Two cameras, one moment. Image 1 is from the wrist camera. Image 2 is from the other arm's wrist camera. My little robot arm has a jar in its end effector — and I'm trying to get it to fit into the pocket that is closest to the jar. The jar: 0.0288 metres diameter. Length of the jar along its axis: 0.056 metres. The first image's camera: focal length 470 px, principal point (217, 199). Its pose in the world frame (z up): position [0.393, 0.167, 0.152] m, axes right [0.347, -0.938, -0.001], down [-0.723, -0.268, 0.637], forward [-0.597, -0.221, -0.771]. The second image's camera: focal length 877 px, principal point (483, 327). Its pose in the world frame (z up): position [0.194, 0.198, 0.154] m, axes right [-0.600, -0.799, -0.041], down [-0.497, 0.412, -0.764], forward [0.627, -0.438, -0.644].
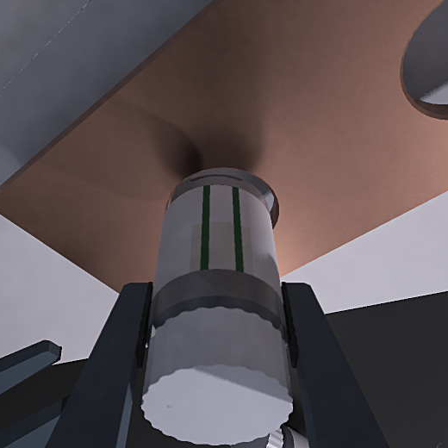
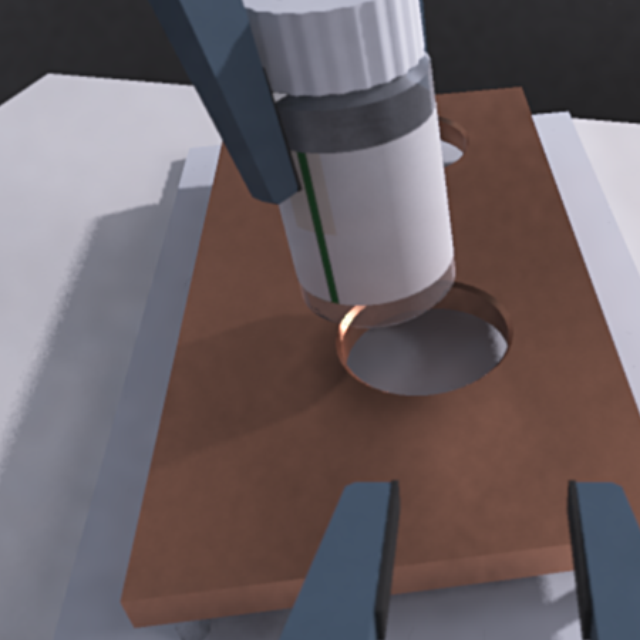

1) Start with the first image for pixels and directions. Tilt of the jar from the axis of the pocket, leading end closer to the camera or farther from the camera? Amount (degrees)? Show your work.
If it were straight, the jar would be seen about 41° from end-on
It's seen about 39° from end-on
Its tail end leans 41 - 39 = 2° closer to the camera, so its leading end points farther from the camera
=> Farther, 2°
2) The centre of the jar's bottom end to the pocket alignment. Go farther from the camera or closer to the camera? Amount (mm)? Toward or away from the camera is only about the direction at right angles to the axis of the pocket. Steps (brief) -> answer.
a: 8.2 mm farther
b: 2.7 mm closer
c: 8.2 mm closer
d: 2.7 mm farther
The first image: leading end at (216, 213), pocket at (222, 213)
The second image: leading end at (380, 287), pocket at (424, 333)
Let g be the gap along the axis, d the offset away from the first image's camera, and s the offset to the right in the first image
s ≈ -1.7 mm
In the first image it looks 0.0 mm out along the axis: 0.66 g + 0.75 d + 0.01 s = 0.0
In the second image it looks 9.6 mm out along the axis: 0.76 g - 0.41 d + 0.5 s = 9.6
Solving: g = 9.3 mm, d = -8.2 mm
=> a
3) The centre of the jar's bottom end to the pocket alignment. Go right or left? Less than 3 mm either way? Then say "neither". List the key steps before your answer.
Leading end at (216, 213), pocket at (222, 213)
Gap along the axis ≈ 9.3 mm
Pushed straight in, it lands at (217, 192)
Its miss has a component of 5.6 px left
Scale that way ≈ 3.36 px/mm
Offset = 5.6 / 3.36 = 1.7 mm
=> neither
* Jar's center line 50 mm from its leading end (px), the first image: (217, 376)
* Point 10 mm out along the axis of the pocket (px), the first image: (223, 236)
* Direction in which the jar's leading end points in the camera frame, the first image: [0.00, -0.60, 0.80]
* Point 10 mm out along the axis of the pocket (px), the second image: (420, 292)
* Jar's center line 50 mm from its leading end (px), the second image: (331, 23)
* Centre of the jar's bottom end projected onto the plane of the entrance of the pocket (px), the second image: (385, 324)
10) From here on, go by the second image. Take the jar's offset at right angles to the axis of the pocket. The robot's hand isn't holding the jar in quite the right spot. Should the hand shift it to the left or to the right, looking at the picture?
It should shift it to the right.
